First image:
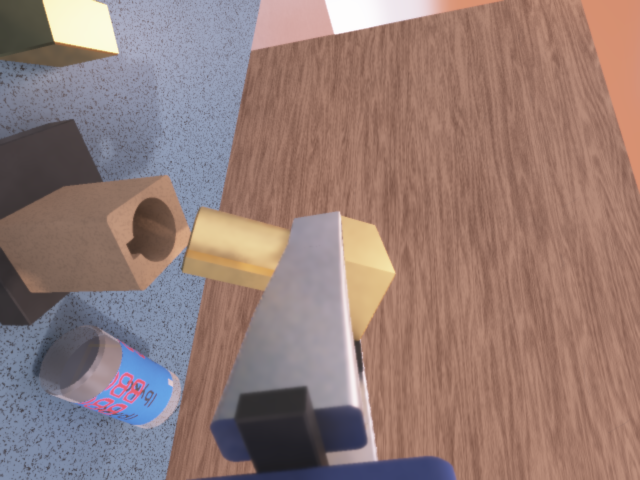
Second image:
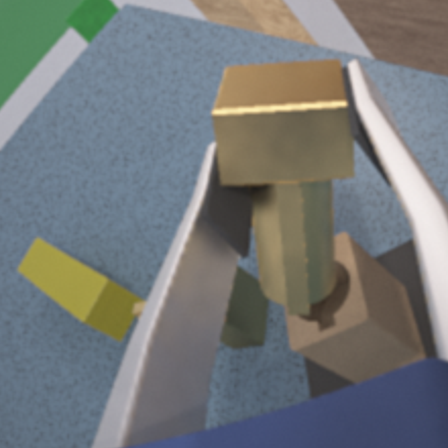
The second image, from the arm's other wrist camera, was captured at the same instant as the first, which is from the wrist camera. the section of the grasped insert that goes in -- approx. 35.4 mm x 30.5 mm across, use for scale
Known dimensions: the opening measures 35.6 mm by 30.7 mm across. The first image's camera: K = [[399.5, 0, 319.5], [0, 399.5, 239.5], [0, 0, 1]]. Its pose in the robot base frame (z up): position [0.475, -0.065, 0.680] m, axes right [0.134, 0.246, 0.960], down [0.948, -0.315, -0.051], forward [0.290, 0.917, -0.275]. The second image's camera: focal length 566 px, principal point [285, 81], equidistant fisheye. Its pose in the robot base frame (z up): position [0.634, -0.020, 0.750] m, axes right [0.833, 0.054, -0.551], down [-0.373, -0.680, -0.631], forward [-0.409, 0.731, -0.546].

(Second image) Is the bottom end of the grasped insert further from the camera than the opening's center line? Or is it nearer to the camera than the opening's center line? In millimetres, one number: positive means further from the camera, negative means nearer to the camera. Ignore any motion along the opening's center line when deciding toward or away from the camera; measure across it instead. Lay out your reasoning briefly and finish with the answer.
The second image: tip at [298, 282], opening at [320, 289]
The first image: tip at [191, 238], opening at [155, 229]
Let g be the gap along the axis, d the offset away from the second image's camera, and s the offset downward in the second image
s ≈ 2.9 mm
In the second image it looks 8.9 mm out along the axis: 0.64 g + 0.77 d - 0.01 s = 8.9
In the first image it looks 5.1 mm across the axis (down is positive): -0.88 d - 0.48 s = 5.1
Solving: g = 22.8 mm, d = -7.4 mm
Final answer: -7.4
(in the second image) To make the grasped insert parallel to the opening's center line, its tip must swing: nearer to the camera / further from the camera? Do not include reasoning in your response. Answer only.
nearer
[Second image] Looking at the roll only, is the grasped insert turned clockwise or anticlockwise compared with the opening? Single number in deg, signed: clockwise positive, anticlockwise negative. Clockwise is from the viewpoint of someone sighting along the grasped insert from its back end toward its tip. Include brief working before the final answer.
Across its tip, its midline runs from [263, 284] to [333, 280]
Matched to the opening, that would run from [263, 284] to [333, 279]
So it's rolled about 2° clockwise
Final answer: 2
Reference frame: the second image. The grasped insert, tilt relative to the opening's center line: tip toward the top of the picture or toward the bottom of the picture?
down
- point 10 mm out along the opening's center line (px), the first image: [173, 228]
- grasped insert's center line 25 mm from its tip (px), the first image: [246, 252]
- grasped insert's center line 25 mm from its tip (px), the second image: [294, 233]
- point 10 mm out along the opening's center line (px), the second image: [308, 281]
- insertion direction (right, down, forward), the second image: [0.55, 0.63, 0.55]
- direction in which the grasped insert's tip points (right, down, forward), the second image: [0.07, 0.93, 0.35]
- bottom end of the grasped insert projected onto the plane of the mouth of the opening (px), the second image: [326, 302]
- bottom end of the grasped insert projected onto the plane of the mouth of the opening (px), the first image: [148, 241]
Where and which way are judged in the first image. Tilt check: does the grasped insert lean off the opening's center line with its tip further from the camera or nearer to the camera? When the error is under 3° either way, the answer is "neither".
nearer
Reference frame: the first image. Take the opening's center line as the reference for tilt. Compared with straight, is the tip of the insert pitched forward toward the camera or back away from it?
The tip is pitched forward toward the camera.
